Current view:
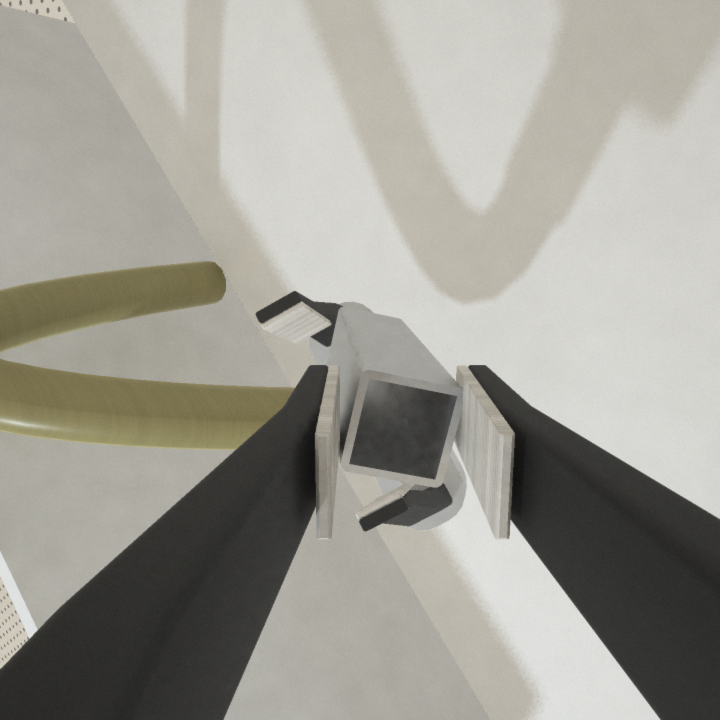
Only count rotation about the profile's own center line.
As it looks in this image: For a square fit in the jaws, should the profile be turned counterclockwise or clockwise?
Counterclockwise
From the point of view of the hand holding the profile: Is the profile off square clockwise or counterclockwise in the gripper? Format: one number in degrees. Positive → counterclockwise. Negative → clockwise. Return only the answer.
-13
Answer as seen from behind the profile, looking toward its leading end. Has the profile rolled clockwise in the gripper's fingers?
Yes
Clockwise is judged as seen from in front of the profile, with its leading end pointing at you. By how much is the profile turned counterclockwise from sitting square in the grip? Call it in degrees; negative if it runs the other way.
+13
